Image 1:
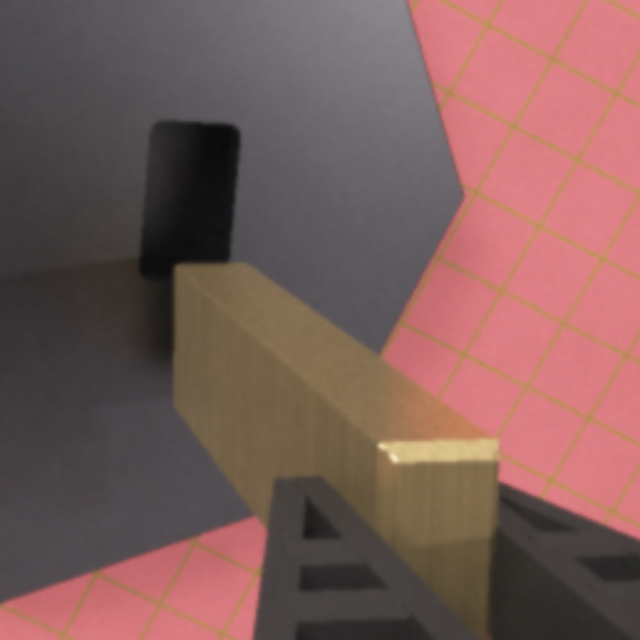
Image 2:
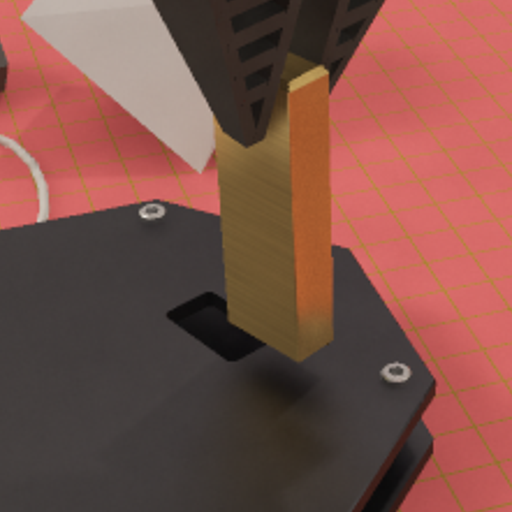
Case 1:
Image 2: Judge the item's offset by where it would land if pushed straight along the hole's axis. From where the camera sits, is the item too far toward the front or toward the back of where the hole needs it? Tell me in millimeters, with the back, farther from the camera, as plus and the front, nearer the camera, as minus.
-12 mm

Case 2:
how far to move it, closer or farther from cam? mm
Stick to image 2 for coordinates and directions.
farther, 12 mm

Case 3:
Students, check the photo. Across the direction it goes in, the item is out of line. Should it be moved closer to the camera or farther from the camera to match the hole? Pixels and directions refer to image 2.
Farther

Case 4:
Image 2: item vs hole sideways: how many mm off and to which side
12 mm, right

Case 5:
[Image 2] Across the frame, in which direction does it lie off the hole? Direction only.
right

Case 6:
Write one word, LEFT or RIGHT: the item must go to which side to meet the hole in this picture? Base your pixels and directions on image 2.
LEFT

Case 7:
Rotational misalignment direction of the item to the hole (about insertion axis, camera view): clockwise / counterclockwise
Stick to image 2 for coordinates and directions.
counterclockwise

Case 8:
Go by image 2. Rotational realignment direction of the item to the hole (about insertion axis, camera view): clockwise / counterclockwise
clockwise
